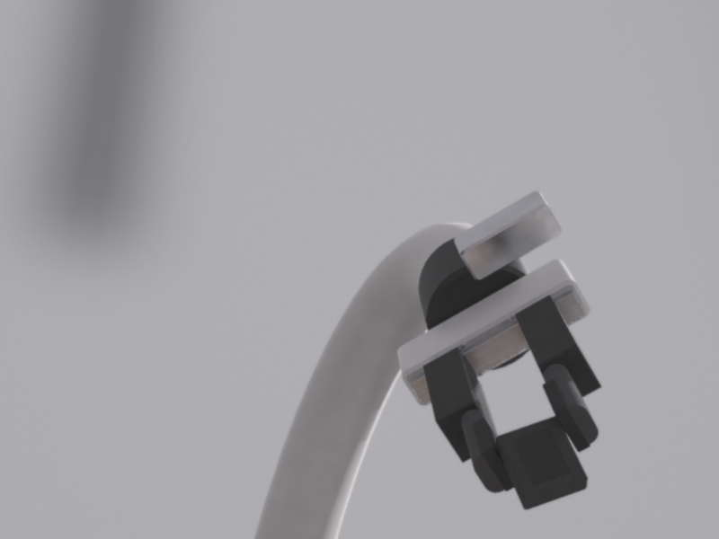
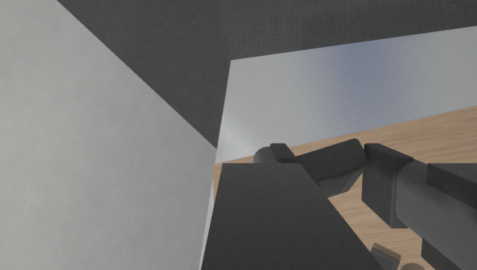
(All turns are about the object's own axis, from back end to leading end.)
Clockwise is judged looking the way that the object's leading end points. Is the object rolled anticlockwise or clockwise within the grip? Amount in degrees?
anticlockwise, 18 degrees
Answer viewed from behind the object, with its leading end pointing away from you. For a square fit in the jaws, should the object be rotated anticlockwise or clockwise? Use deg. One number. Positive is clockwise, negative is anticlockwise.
18
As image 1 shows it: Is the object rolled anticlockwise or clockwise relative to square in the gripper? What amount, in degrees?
clockwise, 18 degrees
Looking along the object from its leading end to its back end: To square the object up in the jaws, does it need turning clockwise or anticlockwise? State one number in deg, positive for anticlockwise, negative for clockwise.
18
